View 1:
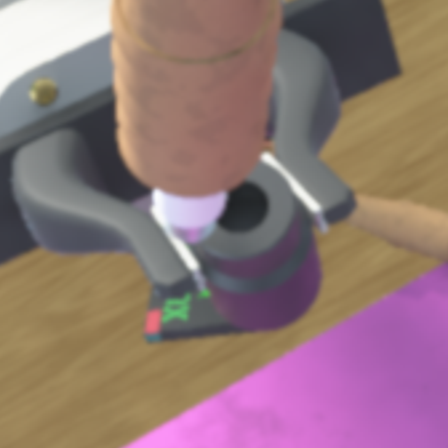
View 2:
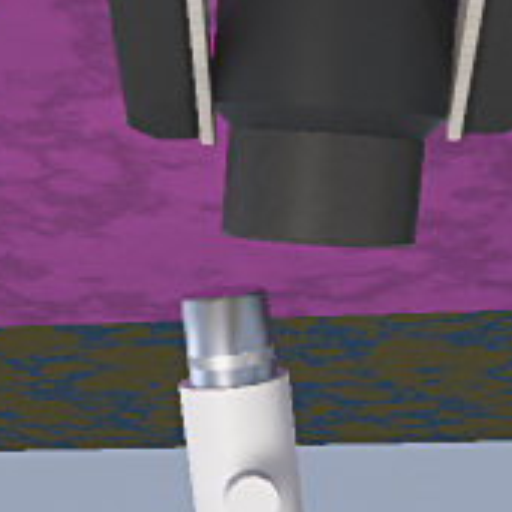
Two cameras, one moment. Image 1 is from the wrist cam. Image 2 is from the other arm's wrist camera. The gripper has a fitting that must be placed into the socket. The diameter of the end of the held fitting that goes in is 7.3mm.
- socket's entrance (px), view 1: (240, 206)
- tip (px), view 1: (189, 220)
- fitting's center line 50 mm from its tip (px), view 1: (195, 7)
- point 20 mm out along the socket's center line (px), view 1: (218, 143)
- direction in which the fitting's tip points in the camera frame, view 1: [0.02, 0.35, 0.94]
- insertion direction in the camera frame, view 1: [0.20, 0.31, 0.93]
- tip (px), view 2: (223, 291)
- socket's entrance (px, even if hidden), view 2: (317, 240)
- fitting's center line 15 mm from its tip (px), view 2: (244, 467)
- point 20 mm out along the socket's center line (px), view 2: (297, 480)
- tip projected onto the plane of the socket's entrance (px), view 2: (227, 234)
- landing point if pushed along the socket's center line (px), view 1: (194, 232)
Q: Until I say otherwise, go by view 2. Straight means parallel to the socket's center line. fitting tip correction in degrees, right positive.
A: 10.5
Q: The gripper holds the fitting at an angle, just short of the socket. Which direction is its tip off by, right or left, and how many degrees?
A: Left, 10.5 degrees
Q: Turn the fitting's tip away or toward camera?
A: away
